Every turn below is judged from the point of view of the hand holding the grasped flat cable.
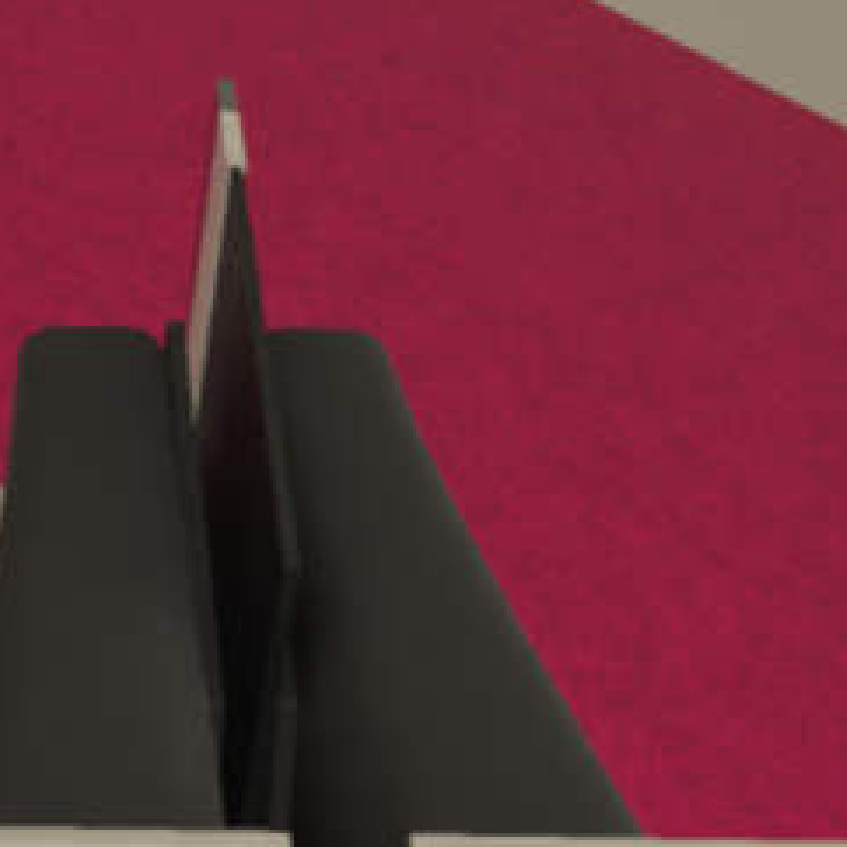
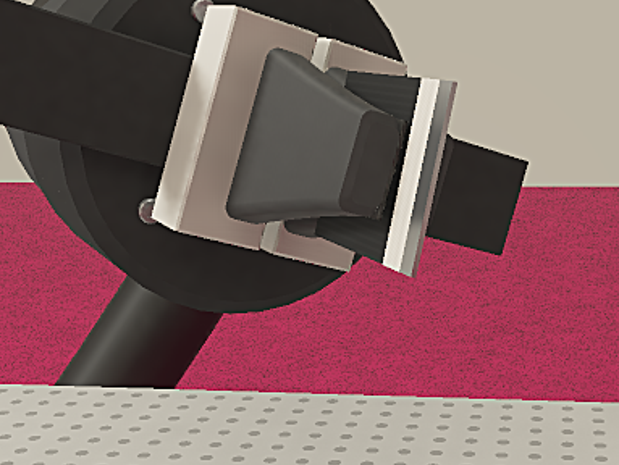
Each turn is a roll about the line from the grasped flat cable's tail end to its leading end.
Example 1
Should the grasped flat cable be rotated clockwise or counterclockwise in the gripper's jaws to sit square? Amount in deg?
Counterclockwise, 4 deg
